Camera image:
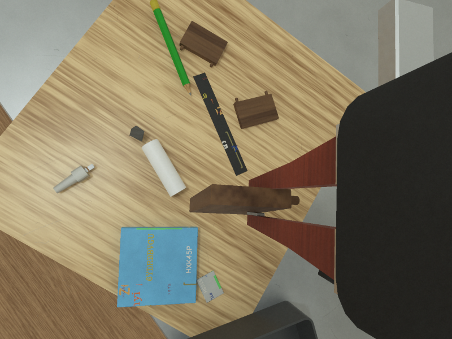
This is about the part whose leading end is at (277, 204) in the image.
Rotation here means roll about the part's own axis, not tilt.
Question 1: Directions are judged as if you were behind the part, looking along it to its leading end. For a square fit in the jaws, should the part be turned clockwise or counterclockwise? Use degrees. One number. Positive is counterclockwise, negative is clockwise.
-6

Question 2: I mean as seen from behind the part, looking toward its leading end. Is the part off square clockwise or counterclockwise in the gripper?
Counterclockwise

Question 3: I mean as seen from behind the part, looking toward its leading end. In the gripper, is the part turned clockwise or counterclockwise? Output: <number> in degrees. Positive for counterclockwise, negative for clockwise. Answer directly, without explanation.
6
